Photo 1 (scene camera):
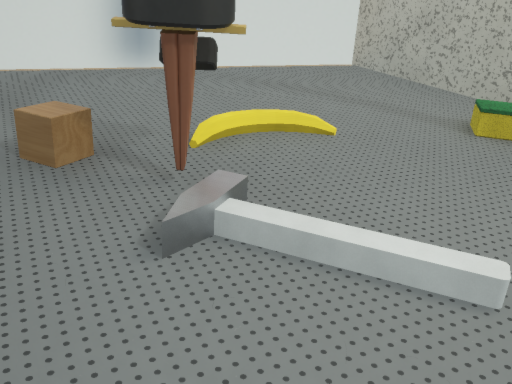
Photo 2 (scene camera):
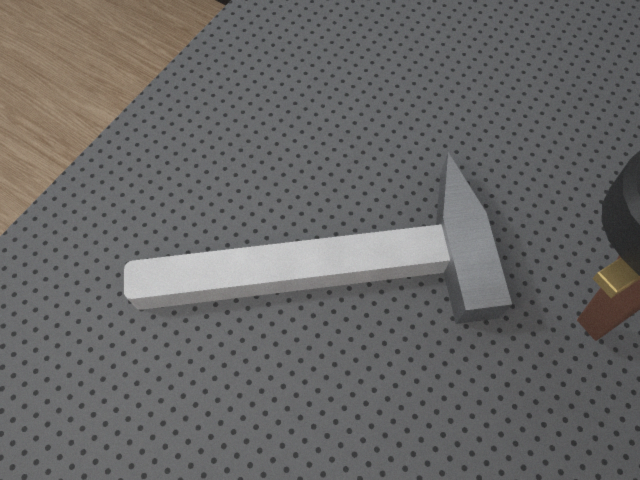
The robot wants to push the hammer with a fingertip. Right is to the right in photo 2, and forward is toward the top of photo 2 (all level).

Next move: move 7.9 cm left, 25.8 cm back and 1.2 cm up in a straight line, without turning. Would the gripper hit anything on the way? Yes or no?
No
